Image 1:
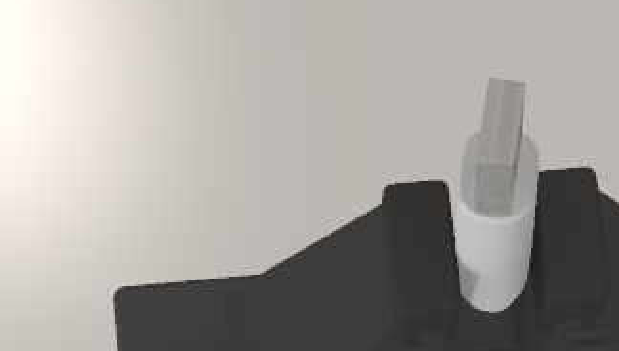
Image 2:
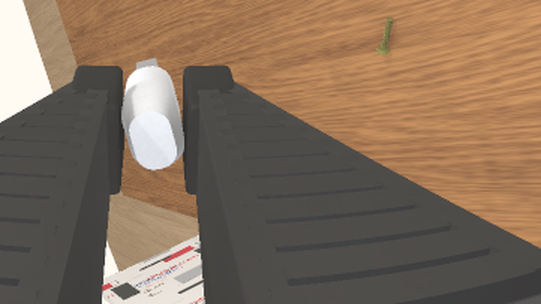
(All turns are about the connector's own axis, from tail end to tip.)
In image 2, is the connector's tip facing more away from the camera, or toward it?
Away
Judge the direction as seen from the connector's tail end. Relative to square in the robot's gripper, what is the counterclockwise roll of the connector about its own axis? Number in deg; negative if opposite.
14
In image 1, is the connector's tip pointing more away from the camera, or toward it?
Toward
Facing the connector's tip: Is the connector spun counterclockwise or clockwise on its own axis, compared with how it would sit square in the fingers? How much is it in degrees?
Clockwise, 14°
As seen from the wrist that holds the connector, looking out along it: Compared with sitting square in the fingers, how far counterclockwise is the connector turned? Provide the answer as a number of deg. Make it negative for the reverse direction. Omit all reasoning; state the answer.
14
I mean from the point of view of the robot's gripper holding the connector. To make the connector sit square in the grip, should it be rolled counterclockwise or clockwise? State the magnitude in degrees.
Clockwise, 14°
